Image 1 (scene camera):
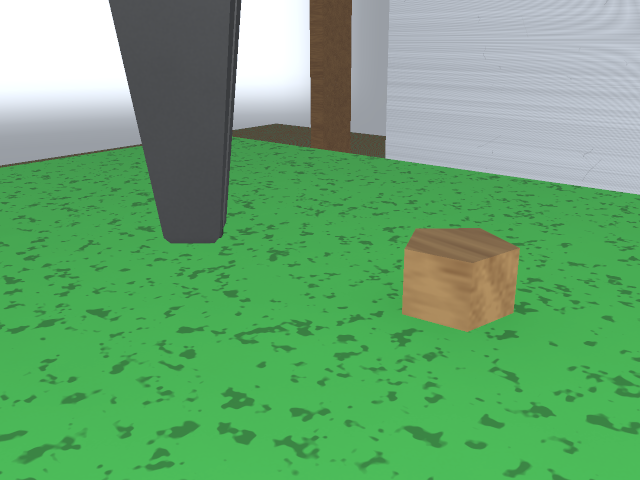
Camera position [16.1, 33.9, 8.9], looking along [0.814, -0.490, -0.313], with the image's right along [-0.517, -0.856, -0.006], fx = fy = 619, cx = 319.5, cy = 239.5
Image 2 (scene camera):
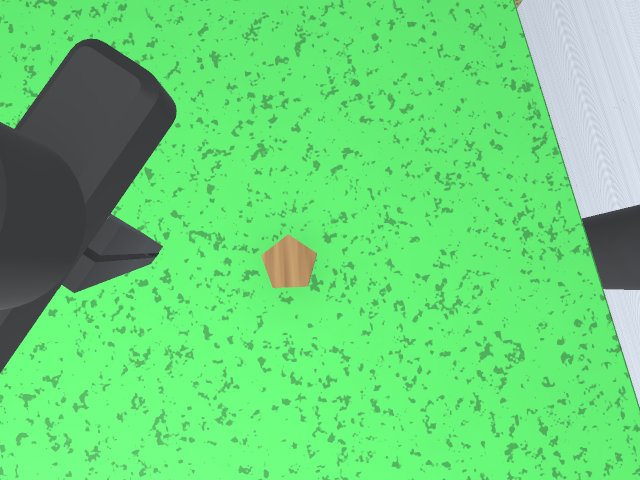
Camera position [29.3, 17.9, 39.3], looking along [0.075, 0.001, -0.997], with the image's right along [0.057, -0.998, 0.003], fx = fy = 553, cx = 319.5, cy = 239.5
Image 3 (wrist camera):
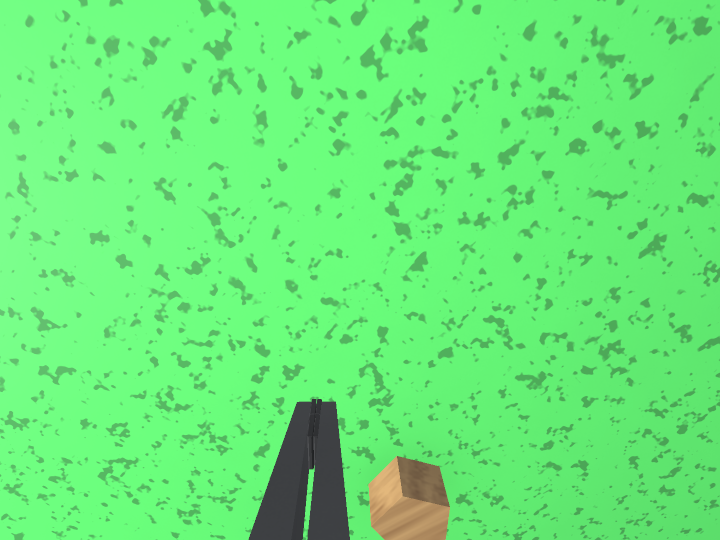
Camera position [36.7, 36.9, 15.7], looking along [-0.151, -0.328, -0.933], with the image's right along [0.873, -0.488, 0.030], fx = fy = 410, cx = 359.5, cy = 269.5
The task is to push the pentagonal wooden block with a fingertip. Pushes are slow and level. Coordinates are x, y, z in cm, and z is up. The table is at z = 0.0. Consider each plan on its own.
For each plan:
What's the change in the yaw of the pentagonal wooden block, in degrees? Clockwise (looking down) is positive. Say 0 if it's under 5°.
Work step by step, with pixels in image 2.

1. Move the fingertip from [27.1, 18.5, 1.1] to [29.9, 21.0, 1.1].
Center of mass: [290, 263]
Path: [307, 313] to [273, 270]
Looking along the push, its line passes 1.2 cm left of the center of mass.
Pushing on the left turns it clockwise.
Answer: 36

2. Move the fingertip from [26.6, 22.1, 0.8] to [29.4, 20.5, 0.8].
Center of mass: [290, 263]
Path: [254, 317] to [280, 279]
The line of the push goes through the center of mass.
That leaves almost no lever to turn it.
Answer: 0
